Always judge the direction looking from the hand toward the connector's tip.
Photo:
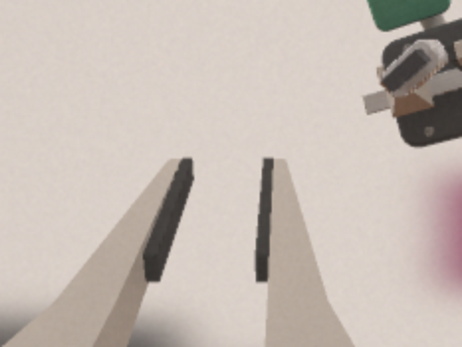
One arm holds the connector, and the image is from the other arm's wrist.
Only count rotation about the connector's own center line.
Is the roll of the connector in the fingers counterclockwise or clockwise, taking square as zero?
Clockwise
